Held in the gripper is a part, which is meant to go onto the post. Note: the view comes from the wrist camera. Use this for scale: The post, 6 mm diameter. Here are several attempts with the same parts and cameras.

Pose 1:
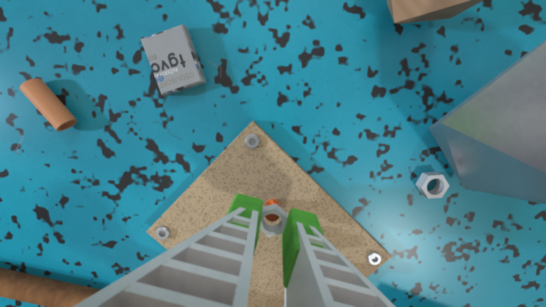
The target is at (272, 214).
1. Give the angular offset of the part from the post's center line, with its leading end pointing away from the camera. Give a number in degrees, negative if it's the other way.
0
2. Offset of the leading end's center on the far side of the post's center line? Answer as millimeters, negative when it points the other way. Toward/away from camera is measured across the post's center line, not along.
0.0

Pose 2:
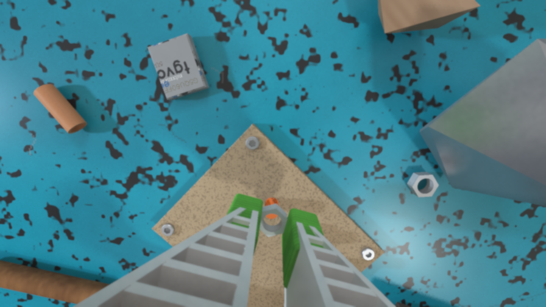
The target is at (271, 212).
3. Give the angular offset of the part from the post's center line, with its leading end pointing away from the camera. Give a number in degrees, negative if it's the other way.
0
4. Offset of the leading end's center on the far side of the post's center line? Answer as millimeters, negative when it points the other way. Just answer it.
-1.7

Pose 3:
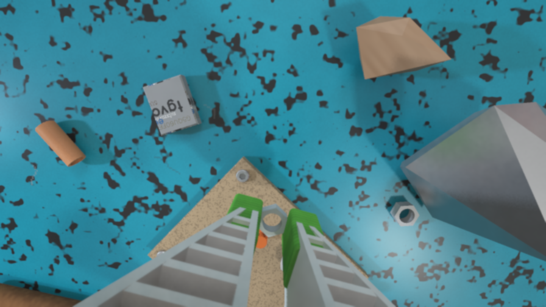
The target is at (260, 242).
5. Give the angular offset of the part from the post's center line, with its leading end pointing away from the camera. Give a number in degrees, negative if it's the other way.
3
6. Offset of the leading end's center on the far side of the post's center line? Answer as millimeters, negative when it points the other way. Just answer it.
-16.9
